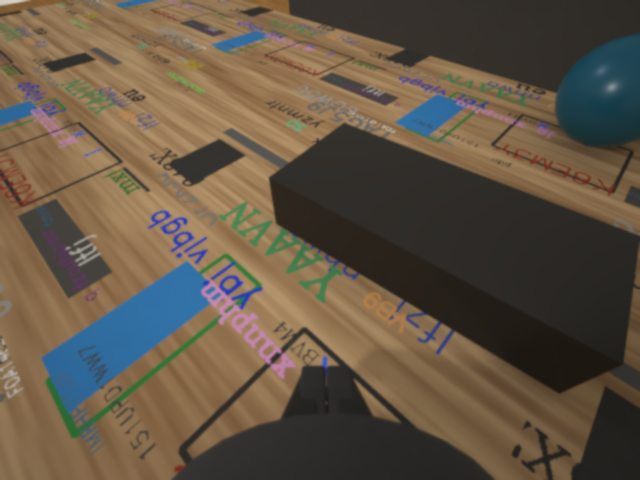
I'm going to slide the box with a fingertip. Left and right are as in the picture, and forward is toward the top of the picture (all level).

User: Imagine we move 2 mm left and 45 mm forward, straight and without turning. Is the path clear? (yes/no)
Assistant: yes

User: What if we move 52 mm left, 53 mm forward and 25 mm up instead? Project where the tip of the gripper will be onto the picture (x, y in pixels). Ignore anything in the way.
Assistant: (190, 213)

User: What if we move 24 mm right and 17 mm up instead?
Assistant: (406, 359)

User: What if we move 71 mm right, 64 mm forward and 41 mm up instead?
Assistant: (516, 161)
